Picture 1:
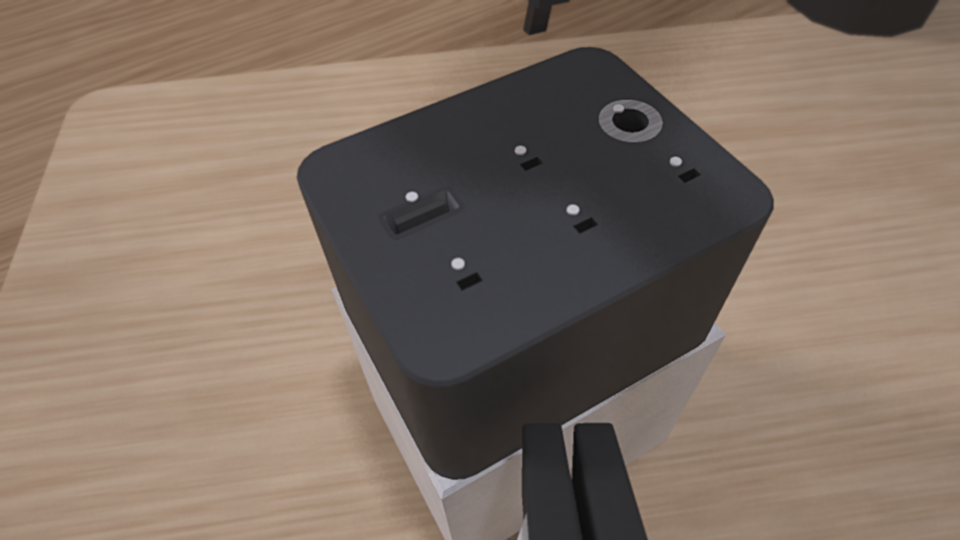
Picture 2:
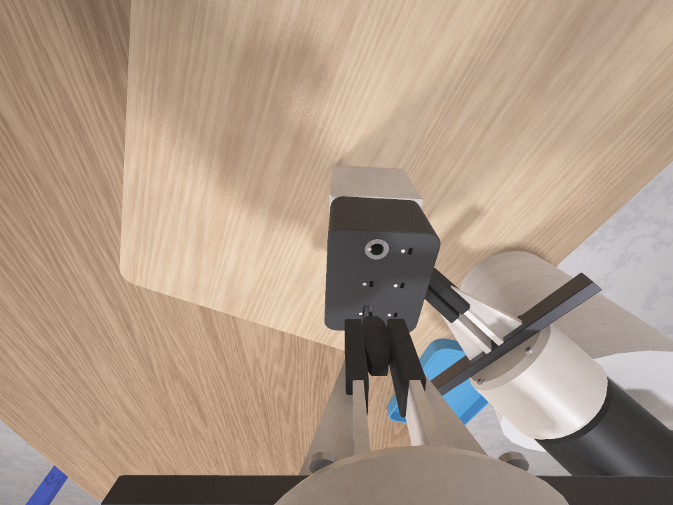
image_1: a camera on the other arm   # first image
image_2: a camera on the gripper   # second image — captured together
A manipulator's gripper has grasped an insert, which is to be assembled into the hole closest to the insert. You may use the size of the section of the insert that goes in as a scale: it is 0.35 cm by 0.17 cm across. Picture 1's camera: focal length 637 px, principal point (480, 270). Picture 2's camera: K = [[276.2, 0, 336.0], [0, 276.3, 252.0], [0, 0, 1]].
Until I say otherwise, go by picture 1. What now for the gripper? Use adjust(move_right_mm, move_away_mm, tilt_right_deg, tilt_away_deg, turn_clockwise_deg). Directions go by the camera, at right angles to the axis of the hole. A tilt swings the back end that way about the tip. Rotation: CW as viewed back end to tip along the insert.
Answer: adjust(0.6, -3.6, -9, -7, 4)
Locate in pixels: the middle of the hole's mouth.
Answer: (531, 163)
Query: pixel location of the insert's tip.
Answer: (534, 31)
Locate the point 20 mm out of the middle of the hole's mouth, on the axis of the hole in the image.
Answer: (536, 73)
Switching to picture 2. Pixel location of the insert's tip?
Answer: (370, 314)
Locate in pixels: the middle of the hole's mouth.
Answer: (371, 284)
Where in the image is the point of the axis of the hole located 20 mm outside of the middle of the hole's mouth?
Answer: (375, 309)
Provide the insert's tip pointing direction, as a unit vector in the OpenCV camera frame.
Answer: [0.01, -0.37, 0.93]
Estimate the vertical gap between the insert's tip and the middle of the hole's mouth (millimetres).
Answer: 25 mm
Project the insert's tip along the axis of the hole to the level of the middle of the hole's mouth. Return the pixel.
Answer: (366, 281)
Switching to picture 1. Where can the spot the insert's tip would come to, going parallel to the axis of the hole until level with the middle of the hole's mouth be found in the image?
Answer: (529, 150)
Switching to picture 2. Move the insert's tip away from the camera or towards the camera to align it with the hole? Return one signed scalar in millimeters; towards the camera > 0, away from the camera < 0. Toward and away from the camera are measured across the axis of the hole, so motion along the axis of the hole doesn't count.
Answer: -2
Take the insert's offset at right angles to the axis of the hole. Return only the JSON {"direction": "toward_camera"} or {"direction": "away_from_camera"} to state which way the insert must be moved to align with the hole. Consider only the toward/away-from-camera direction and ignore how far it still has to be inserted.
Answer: {"direction": "away_from_camera"}
